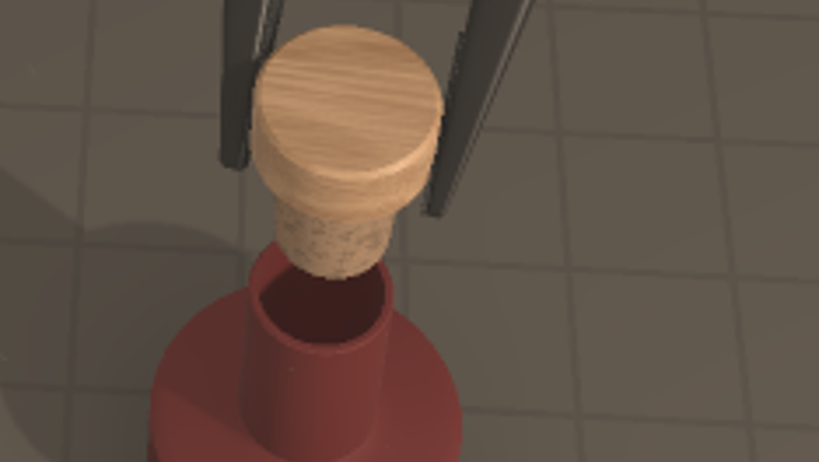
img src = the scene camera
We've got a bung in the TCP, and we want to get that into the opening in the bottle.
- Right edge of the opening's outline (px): (385, 298)
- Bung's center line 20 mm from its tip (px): (339, 164)
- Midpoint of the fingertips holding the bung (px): (332, 190)

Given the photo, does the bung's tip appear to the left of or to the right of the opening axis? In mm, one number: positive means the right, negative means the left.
0.4
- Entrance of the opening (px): (321, 289)
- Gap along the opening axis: 12.6 mm
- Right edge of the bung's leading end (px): (389, 236)
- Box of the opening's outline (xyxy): [257, 234, 385, 345]

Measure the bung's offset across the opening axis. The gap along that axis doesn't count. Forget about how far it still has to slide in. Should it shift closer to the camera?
Yes

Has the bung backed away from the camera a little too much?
Yes
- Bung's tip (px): (331, 228)
